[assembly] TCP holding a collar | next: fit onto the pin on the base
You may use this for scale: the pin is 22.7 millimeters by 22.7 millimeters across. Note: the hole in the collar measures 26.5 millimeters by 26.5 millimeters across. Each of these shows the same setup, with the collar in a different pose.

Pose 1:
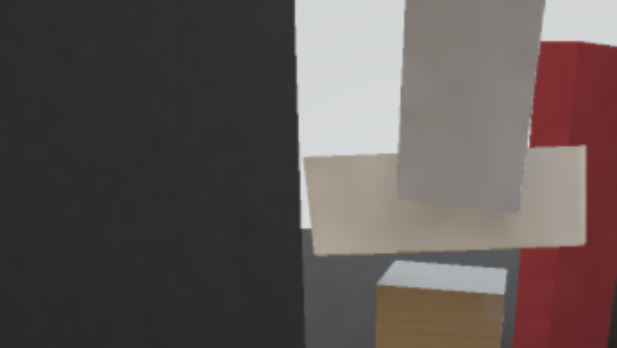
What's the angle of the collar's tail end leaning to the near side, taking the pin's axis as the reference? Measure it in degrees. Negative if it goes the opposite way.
-4.2
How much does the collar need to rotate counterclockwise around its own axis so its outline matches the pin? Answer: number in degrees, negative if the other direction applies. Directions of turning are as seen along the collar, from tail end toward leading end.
-1.3
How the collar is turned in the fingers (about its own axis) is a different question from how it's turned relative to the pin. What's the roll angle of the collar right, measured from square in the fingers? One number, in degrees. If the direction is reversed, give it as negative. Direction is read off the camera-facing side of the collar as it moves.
0.4
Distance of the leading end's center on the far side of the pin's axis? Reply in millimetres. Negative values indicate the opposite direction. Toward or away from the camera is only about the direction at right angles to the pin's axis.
-8.4
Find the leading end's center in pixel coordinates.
(456,238)

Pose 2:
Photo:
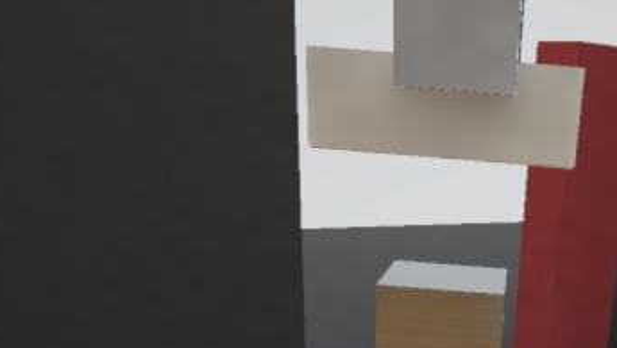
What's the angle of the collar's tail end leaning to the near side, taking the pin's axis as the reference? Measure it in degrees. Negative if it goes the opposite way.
0.0
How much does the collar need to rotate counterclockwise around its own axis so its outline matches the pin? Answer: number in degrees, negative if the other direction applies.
0.0
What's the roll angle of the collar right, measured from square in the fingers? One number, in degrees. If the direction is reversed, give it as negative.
0.0
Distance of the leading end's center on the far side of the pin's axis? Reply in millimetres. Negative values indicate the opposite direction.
0.0
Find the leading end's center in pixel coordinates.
(451,150)

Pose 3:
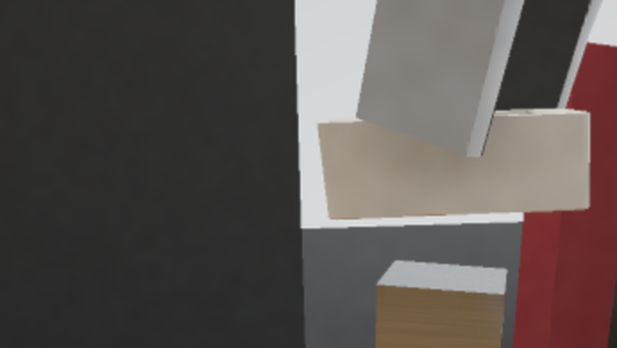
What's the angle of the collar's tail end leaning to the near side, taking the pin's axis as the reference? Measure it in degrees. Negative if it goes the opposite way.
0.0
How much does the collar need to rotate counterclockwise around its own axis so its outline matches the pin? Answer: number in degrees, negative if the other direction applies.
-4.2
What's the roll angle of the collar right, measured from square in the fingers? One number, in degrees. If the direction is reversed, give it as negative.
16.1
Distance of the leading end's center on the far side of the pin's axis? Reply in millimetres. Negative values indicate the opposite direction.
-0.9
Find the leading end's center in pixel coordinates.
(459,199)

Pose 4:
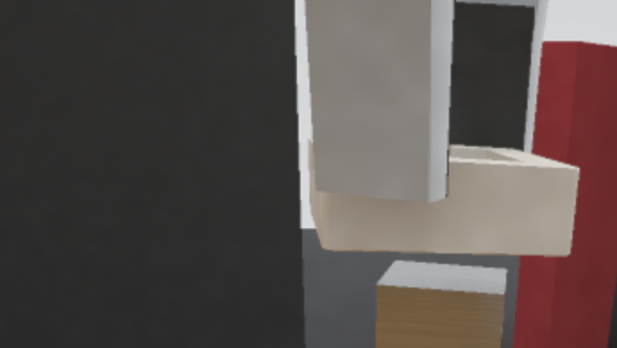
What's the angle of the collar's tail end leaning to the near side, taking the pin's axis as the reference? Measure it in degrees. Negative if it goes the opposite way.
0.0
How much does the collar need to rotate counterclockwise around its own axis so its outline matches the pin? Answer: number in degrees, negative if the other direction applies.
-16.6
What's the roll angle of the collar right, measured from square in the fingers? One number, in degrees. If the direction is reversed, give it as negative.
28.3
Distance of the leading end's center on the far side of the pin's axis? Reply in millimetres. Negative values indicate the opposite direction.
0.5
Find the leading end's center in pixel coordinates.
(430,232)

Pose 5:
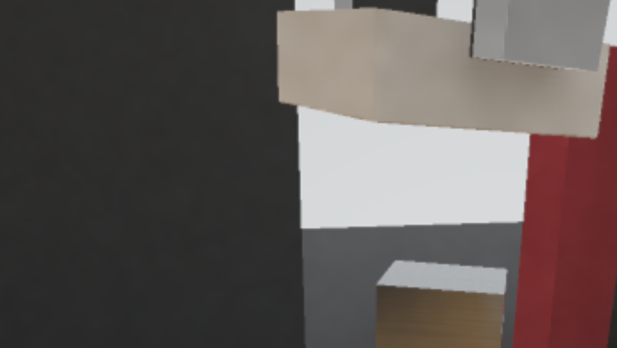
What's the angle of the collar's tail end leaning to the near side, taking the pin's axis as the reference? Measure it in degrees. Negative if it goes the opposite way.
0.8
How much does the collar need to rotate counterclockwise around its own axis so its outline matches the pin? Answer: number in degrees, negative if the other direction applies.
-34.4
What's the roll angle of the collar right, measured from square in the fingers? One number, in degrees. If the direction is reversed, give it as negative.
0.0
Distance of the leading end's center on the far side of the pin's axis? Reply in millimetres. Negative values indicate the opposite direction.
-1.5
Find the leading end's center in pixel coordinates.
(433,119)

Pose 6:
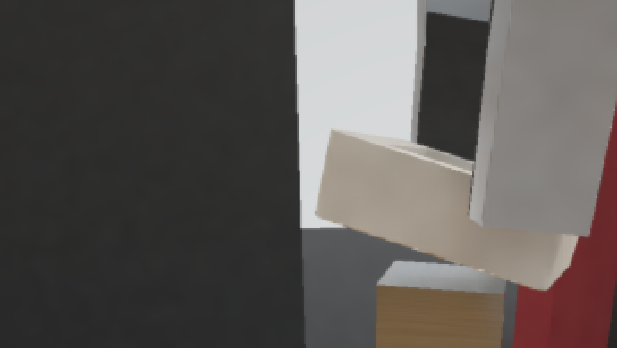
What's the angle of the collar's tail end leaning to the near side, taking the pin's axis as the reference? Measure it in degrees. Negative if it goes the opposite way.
-1.2
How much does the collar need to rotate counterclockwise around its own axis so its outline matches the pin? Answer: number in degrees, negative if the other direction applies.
9.5
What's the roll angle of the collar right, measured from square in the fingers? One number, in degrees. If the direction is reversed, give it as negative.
-25.7
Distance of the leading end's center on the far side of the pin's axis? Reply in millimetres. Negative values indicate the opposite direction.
3.3
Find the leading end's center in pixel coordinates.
(455,243)

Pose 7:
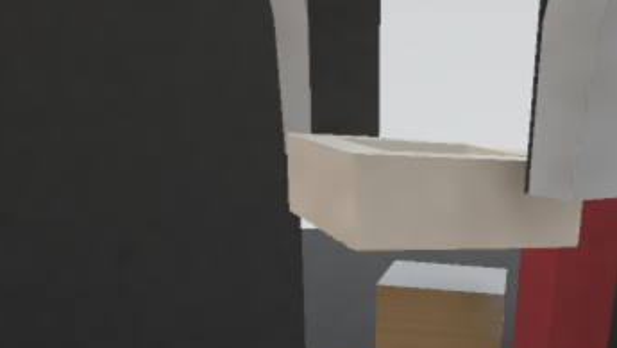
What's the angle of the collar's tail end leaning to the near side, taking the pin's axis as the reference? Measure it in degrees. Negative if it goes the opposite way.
0.0
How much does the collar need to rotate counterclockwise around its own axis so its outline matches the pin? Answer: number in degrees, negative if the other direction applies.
-29.0
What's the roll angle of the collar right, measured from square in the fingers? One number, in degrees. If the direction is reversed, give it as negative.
-23.2
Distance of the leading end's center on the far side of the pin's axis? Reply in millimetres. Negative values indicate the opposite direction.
1.0
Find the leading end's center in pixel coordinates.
(427,228)

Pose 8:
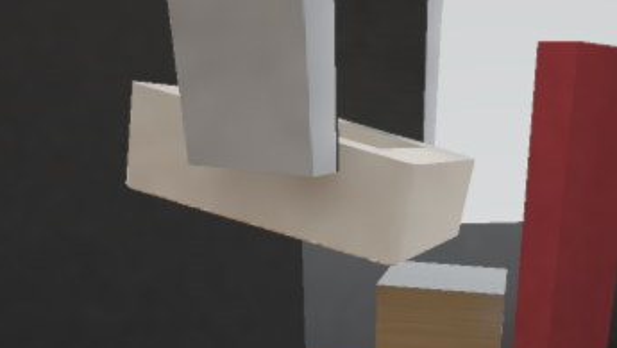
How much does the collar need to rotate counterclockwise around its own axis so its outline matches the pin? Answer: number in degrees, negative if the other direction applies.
8.9
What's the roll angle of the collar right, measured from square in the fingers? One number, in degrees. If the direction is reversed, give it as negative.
-0.2
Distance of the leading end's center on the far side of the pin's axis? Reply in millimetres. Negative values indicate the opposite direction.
-11.2
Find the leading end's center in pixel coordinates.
(313,214)
